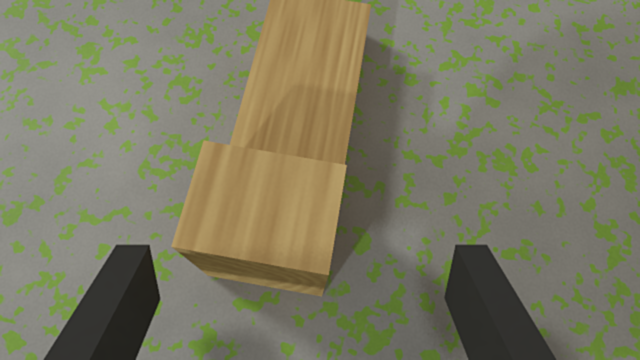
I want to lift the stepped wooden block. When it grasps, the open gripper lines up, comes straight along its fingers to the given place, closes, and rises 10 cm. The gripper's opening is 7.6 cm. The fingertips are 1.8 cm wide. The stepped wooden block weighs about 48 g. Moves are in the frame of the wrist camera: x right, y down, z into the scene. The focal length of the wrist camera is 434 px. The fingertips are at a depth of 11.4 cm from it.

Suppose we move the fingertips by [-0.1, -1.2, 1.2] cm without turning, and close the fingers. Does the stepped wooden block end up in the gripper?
Yes

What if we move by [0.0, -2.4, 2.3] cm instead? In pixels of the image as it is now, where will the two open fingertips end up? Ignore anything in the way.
[184, 175] and [426, 176]
